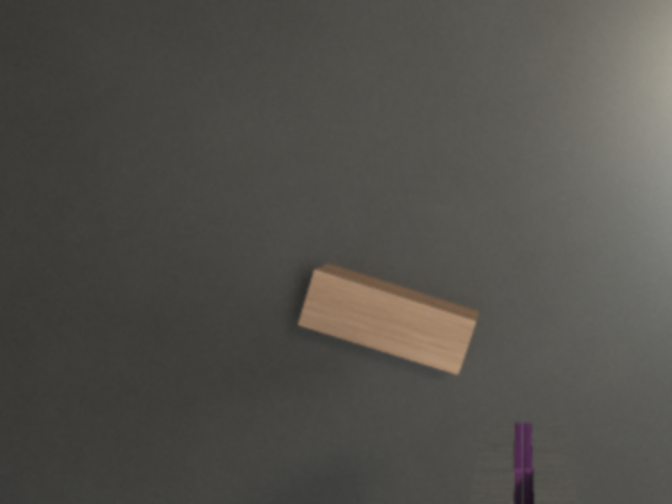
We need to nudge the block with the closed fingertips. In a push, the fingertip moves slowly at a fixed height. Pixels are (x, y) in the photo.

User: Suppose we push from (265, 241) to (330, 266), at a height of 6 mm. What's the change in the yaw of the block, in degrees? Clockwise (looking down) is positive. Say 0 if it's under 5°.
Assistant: 0
